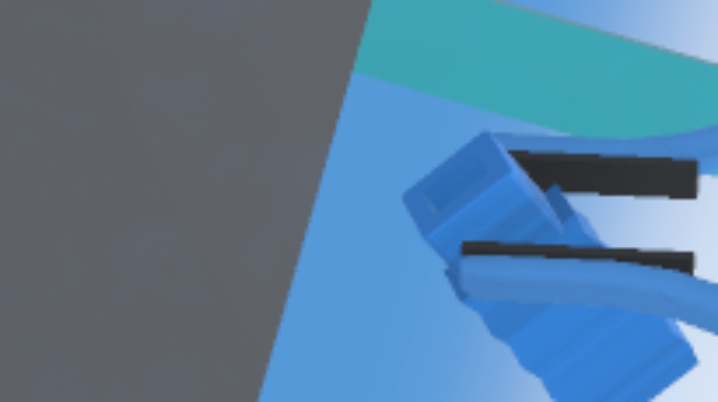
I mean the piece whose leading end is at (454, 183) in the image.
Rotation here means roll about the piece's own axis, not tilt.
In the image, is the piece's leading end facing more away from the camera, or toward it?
Toward

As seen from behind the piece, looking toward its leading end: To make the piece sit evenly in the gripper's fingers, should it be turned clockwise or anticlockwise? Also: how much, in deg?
26° anticlockwise
